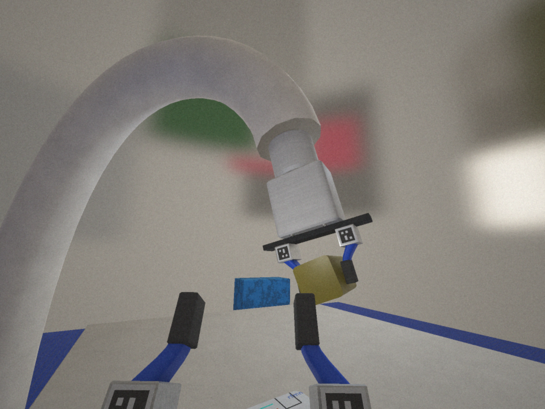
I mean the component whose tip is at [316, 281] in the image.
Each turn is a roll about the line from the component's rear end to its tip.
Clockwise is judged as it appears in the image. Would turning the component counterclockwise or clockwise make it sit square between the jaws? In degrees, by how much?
Clockwise, 7.9°
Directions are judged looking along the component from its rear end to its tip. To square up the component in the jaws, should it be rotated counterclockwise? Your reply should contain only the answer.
Yes
